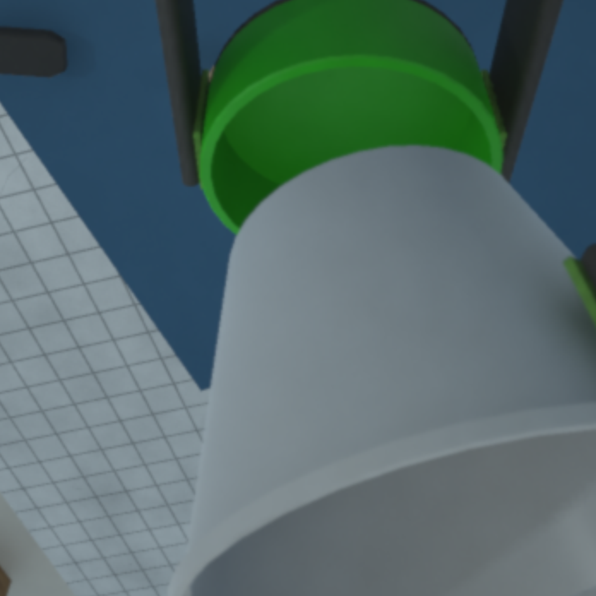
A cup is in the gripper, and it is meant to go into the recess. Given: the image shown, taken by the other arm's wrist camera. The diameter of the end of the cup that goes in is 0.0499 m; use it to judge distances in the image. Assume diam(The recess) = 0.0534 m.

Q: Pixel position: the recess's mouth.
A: (350, 177)

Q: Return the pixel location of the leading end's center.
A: (375, 254)

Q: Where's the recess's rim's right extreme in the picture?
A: (491, 165)

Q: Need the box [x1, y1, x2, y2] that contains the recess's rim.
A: [211, 67, 491, 263]

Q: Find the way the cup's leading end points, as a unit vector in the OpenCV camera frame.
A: [-0.15, -0.66, 0.73]

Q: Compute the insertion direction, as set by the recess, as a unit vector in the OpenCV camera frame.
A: [0.00, -0.68, 0.73]

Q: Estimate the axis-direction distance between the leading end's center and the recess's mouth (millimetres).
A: 19.8

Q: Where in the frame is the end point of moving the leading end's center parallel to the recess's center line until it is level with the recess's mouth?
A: (367, 171)

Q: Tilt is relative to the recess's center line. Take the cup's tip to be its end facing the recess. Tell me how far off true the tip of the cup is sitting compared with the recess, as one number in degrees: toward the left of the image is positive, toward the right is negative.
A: 9°

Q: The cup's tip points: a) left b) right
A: a

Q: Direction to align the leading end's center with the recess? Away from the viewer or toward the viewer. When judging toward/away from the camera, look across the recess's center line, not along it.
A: Away

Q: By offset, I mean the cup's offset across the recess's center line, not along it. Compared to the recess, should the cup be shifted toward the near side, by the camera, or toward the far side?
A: Toward the far side, 1.4 mm.
